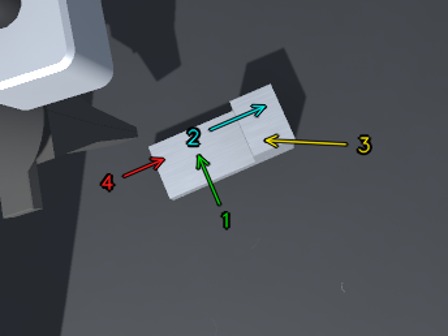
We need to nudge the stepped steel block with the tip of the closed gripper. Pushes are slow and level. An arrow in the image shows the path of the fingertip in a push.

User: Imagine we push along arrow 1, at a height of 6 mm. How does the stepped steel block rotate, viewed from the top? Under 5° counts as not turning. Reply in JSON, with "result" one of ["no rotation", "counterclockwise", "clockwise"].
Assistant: {"result": "clockwise"}
